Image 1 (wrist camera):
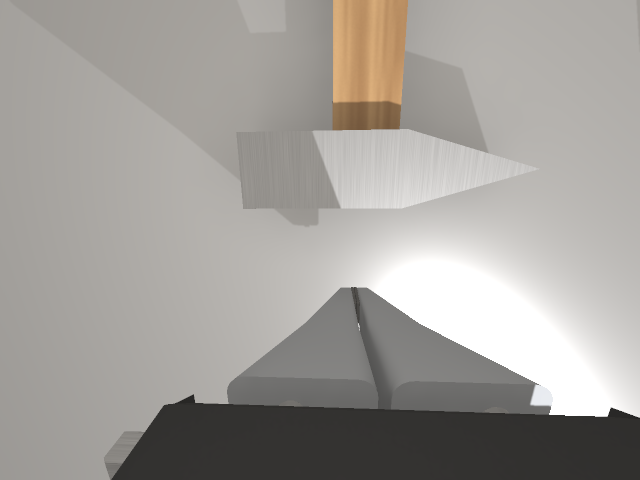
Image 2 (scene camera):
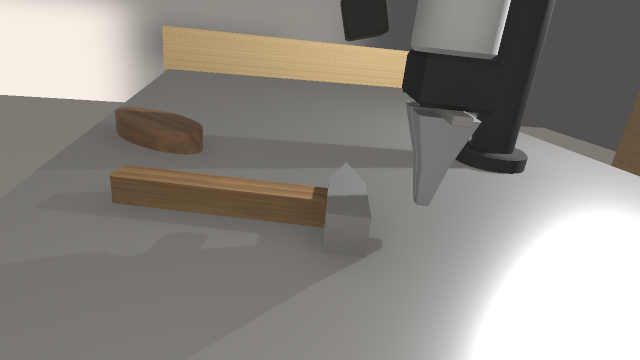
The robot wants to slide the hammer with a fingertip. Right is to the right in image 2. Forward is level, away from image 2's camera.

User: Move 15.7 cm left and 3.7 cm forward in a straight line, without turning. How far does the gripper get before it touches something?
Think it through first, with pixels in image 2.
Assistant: Path of the gripper's tip: (420, 202) to (225, 167)
Height above the table: 2.6 cm to 2.6 cm
After 3.7 cm, a finger hits the hammer at (366, 189).
Answer: About 3.7 cm
